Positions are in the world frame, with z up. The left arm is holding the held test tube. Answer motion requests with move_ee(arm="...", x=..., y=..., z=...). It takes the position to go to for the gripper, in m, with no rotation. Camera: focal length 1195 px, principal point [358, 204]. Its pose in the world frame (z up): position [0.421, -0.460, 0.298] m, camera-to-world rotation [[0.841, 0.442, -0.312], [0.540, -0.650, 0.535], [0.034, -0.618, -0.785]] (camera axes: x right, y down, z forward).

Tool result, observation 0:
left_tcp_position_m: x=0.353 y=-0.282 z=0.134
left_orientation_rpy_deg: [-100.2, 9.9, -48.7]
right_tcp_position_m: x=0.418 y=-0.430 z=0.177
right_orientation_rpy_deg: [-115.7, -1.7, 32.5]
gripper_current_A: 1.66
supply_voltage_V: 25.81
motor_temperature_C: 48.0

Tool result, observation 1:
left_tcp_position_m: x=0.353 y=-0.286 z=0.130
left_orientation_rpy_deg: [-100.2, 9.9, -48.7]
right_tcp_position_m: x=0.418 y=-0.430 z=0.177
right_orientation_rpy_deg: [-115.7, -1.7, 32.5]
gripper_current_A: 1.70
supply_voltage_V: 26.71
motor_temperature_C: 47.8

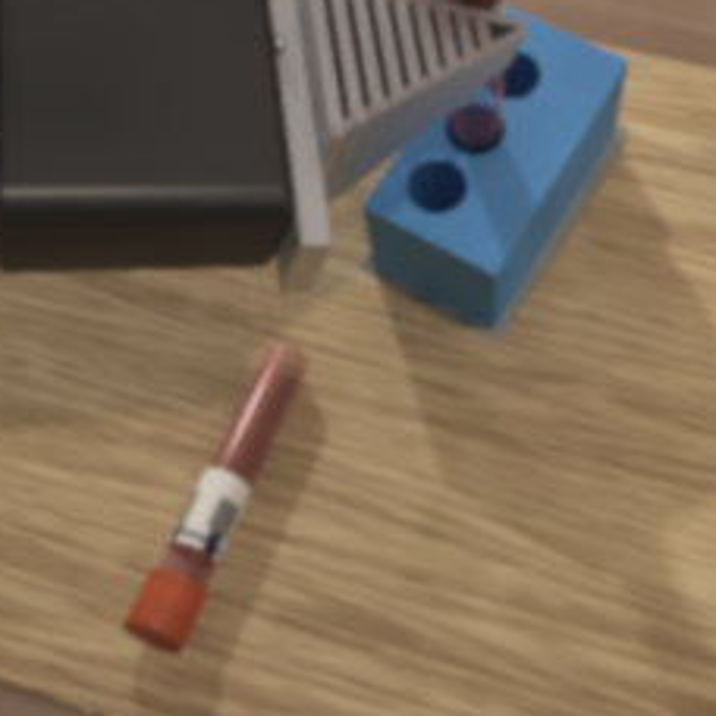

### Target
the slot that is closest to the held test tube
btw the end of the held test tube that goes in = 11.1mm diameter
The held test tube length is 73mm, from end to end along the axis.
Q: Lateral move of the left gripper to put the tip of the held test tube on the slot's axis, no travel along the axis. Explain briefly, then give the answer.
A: Now at x=0.353 y=-0.286 z=0.130
Move by x=-0.001 y=0.000 z=0.000
x: 0.353 - 0.001 = 0.352
y: -0.286 + 0.000 = -0.286
z: 0.130 + 0.000 = 0.130
So: move_ee(arm="left", x=0.352, y=-0.286, z=0.130)
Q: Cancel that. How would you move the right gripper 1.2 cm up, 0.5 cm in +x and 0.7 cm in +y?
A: move_ee(arm="right", x=0.423, y=-0.423, z=0.189)
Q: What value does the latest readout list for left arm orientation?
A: [-100.2, 9.9, -48.7]
